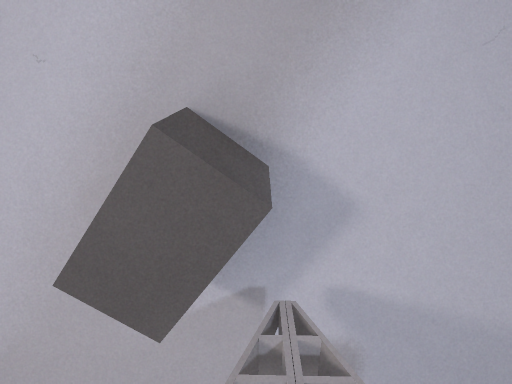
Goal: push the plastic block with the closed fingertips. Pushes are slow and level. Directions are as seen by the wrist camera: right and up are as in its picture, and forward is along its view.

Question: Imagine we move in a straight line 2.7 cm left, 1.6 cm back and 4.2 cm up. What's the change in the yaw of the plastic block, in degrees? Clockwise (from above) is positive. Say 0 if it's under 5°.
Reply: -36

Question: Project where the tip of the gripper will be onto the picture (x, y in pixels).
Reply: (203, 200)

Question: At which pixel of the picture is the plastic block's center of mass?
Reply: (174, 218)

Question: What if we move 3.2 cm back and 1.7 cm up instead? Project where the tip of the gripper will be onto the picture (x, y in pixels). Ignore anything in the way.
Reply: (295, 294)
